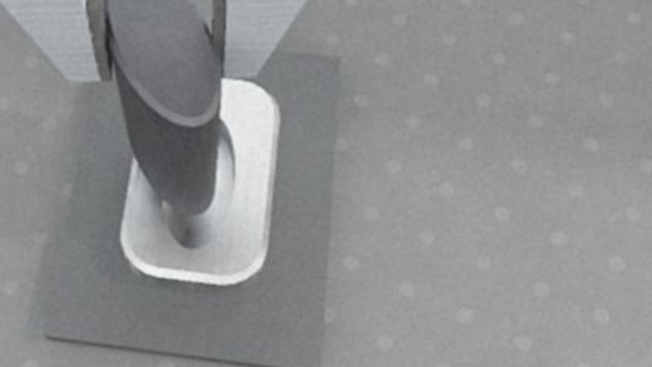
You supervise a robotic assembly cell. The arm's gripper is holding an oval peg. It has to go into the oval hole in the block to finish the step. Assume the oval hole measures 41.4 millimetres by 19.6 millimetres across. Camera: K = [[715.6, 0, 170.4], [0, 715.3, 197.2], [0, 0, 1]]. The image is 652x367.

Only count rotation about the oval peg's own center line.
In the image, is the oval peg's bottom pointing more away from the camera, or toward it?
Away

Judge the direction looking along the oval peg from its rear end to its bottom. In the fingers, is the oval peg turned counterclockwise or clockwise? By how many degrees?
Counterclockwise, 22 degrees

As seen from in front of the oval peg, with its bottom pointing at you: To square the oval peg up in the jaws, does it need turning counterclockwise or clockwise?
Counterclockwise
